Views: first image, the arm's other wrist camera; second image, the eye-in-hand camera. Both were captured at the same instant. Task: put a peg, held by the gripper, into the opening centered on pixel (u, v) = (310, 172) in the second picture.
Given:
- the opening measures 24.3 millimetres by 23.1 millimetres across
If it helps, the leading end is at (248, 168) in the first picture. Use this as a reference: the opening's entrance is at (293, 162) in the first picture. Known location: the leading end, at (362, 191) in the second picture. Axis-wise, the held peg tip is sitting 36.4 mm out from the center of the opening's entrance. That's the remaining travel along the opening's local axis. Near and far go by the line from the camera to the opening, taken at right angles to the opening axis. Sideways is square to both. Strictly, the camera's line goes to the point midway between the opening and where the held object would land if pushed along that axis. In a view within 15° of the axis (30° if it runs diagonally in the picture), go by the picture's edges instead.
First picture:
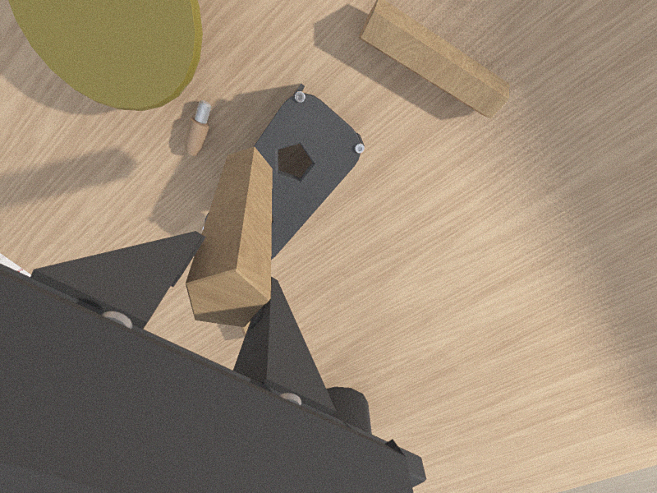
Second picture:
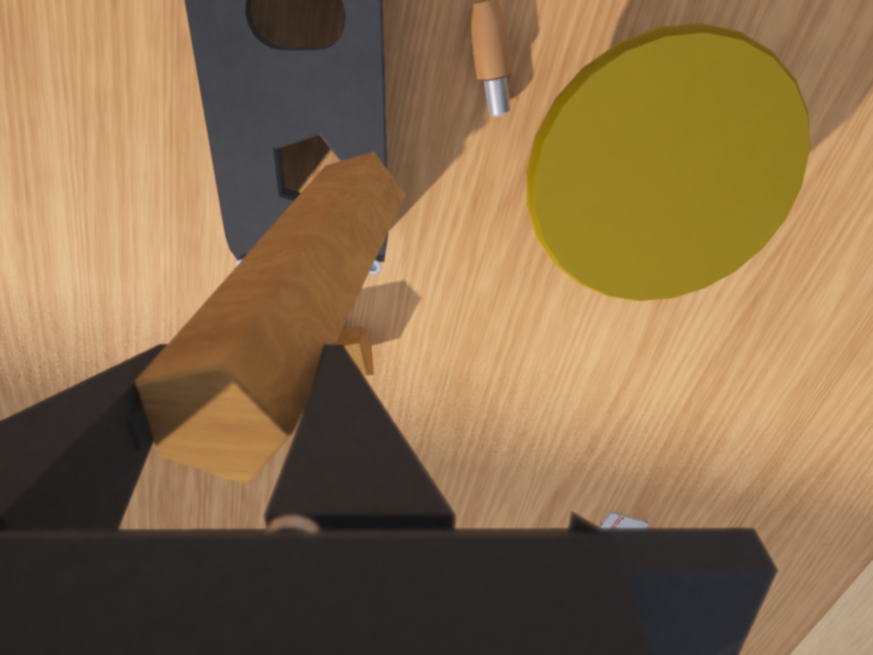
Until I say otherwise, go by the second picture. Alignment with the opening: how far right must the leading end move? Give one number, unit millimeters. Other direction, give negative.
-16.5

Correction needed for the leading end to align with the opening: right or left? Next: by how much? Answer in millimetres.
16.5 mm left

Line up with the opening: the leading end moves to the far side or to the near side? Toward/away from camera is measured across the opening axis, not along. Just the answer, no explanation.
Far side

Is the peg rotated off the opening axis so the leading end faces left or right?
Right

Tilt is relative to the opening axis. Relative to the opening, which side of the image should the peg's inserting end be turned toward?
Left

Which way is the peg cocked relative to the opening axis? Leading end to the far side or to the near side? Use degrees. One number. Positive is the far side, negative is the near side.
-5
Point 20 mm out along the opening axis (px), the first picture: (290, 173)
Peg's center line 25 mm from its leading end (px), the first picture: (245, 188)
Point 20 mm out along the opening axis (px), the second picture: (299, 192)
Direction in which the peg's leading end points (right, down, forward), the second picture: [0.13, -0.53, 0.84]
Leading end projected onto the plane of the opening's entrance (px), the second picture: (372, 155)
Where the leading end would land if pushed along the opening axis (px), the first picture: (260, 149)
